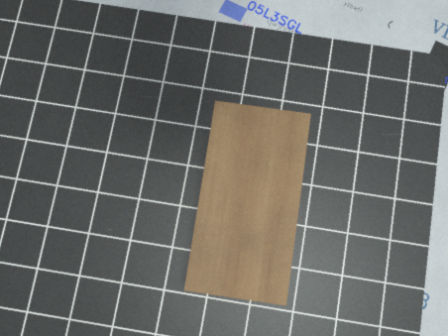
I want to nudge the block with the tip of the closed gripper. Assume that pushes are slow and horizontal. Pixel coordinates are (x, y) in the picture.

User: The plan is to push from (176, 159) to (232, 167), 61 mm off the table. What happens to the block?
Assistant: It slides, and turns clockwise by about 15° (seen from above).
